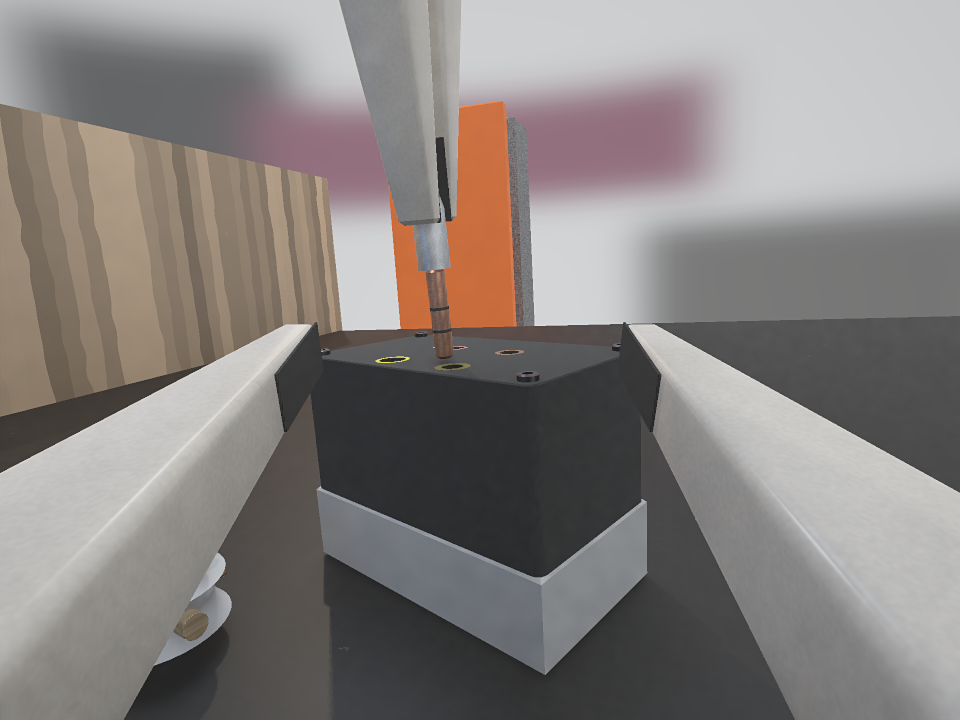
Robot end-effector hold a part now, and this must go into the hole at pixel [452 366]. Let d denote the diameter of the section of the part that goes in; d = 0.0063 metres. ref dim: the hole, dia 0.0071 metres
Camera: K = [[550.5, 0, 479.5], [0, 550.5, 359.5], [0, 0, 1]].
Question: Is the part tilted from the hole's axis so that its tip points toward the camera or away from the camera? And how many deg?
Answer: Away, 4.2°
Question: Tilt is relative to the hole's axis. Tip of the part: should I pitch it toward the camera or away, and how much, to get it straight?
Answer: Toward, 4.2°
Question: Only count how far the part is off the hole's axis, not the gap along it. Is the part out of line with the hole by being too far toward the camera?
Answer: No
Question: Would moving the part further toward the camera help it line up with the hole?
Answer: Yes
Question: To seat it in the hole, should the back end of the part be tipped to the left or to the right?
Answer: right
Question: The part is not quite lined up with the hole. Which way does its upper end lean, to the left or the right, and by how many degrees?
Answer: To the left, 2.7°
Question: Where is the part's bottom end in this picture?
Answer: (445, 357)
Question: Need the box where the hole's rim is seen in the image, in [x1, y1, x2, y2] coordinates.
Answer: [441, 364, 463, 369]
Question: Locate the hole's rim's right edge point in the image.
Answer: (463, 366)
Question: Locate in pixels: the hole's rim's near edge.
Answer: (452, 368)
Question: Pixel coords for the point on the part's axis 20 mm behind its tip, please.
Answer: (438, 299)
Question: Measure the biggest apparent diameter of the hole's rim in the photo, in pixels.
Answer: 22 px
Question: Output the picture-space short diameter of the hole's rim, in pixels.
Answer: 4 px
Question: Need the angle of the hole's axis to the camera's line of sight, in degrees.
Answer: 79.4°
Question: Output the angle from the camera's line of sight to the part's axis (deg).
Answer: 76.3°
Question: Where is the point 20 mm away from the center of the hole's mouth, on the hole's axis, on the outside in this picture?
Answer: (448, 304)
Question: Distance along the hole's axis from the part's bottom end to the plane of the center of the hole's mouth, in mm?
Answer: 1 mm
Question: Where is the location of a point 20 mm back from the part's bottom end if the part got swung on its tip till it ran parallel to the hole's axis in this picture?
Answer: (441, 298)
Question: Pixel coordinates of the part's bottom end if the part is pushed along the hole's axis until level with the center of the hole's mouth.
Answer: (445, 360)
